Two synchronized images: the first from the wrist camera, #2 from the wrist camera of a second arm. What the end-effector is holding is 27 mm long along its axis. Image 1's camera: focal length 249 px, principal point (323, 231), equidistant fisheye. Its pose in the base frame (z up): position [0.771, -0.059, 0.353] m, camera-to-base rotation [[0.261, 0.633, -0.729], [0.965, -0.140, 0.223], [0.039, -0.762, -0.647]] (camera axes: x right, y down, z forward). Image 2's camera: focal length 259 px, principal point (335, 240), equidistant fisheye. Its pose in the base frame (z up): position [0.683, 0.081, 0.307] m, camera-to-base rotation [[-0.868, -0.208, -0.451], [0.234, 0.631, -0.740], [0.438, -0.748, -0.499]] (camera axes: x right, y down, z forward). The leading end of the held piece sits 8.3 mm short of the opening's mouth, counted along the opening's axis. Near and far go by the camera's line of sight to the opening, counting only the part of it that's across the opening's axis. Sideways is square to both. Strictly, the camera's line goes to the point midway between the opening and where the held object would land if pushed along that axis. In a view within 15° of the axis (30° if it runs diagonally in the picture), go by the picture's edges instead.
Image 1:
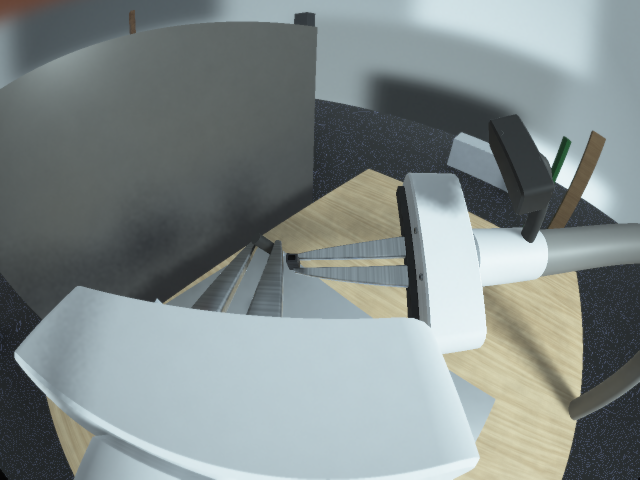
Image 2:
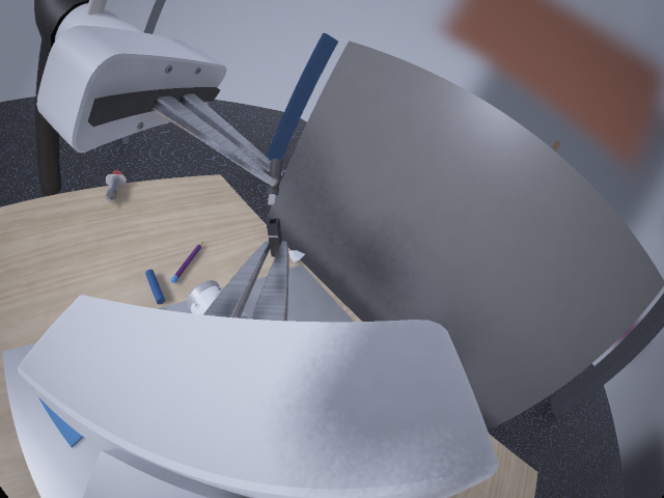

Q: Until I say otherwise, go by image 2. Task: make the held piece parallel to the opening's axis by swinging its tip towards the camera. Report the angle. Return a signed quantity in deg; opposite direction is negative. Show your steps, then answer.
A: If it were straight, the held piece would be seen about 67° from end-on
It's seen about 94° from end-on
Its tail end leans 94 - 67 = 27° away from the camera, so its tip points towards the camera
Answer: -27
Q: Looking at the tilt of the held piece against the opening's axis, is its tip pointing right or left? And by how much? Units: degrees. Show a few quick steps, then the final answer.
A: Tip at (271, 204)
20 mm back along its center line: (275, 171)
If it were straight, that would be at (267, 172)
The difference has a component of 7.9 px right
At about 1.72 px/mm, that's 7.9 / 1.72 = 4.6 mm
Its tail end leans asin(4.6 / 20) = 13° that way, so its tip points left
Answer: 13 deg left
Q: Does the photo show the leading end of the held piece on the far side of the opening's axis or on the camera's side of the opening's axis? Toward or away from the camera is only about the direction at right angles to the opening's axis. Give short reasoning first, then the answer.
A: Image 2: tip at (271, 204), opening at (273, 221)
Image 1: tip at (282, 255), opening at (291, 257)
Let g be the gap along the axis, d the offset away from image 2's camera, and s the offset to the right in image 2
s ≈ 0.0 mm
In image 2 it looks 9.8 mm out along the axis: 0.89 g + 0.45 d = 9.8
In image 1 it looks -5.4 mm across the axis (right is positive): -0.99 d + 0.13 s = -5.4
Solving: g = 8.3 mm, d = 5.5 mm
Answer: far side
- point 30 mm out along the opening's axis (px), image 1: (285, 242)
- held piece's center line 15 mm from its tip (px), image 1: (268, 246)
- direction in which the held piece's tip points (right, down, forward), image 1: [0.48, 0.45, 0.75]
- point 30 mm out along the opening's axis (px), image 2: (267, 172)
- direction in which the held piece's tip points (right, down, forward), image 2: [-0.10, 0.99, 0.04]
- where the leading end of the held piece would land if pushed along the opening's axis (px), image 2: (272, 217)
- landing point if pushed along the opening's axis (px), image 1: (284, 259)
